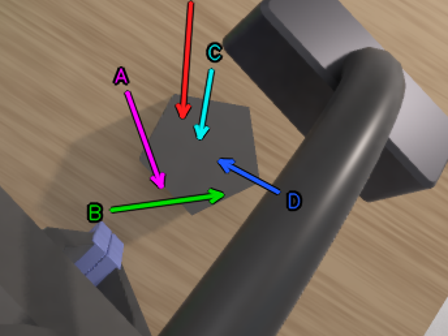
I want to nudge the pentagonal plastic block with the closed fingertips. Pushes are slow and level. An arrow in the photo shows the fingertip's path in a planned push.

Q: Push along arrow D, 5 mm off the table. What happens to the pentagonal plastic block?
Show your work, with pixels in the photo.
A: The push goes from [278, 192] to [220, 161].
In the photo, it goes mostly left.
The center of mass is at [199, 150].
The push's line passes through the center of mass.
Pushing left, through the center of mass, slides it with almost no turn.
Answer: It slides along with almost no turn.
